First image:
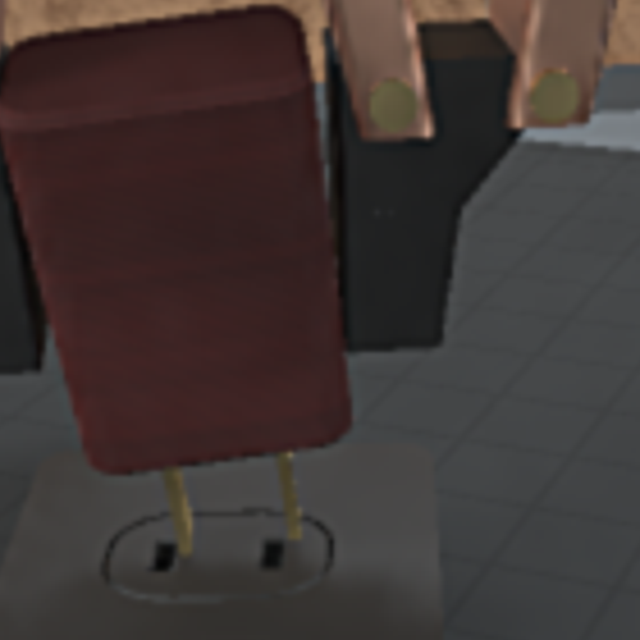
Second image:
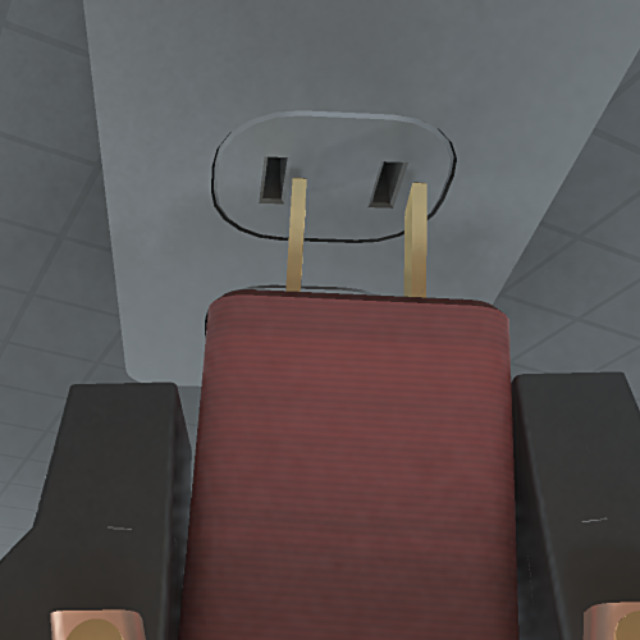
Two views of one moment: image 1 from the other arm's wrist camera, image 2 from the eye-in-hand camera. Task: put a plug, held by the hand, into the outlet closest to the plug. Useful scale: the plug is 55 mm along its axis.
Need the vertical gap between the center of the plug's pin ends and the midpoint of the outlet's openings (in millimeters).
2.1
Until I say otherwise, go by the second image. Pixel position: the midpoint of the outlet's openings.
(331, 183)
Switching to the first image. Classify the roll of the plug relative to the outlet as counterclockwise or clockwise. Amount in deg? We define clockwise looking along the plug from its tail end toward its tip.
6° counterclockwise
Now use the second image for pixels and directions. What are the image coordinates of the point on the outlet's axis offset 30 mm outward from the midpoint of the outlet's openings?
(347, 427)
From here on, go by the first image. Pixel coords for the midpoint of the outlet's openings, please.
(218, 553)
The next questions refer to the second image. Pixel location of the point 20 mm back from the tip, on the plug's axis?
(351, 364)
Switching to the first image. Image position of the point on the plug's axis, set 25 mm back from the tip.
(204, 343)
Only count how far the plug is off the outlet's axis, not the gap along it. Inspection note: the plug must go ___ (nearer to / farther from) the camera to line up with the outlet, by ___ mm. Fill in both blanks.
Nearer to, 0.7 mm
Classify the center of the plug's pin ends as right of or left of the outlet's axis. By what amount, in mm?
2.7 mm right
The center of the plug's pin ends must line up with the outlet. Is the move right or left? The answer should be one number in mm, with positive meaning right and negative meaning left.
-2.7
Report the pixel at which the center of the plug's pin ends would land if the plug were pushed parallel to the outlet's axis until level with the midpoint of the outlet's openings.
(241, 549)
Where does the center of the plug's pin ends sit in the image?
(240, 533)
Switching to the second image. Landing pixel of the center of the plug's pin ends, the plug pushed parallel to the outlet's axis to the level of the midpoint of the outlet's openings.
(355, 178)
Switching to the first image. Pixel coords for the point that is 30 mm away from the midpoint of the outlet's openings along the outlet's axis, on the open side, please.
(195, 302)
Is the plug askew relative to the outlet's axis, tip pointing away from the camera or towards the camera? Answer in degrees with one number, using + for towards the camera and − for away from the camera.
-9
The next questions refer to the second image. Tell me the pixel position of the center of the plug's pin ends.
(357, 193)
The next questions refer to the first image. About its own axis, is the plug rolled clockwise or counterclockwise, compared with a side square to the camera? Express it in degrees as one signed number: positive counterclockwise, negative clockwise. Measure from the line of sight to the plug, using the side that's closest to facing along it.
-3
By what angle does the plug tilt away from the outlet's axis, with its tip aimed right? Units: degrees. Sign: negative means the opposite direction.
+5
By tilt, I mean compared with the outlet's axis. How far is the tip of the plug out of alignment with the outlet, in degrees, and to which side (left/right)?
5 degrees, right
